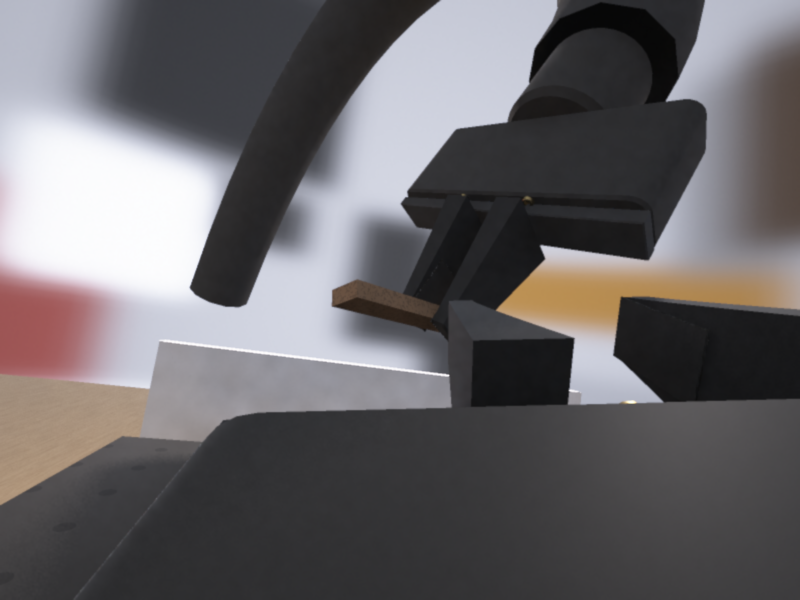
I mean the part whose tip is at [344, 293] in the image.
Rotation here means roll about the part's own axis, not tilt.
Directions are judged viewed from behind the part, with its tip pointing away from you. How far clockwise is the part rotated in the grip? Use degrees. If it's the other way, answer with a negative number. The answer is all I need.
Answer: 28
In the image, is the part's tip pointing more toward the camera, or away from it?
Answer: toward
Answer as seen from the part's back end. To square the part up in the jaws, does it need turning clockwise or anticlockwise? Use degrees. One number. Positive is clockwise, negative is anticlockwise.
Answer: -28
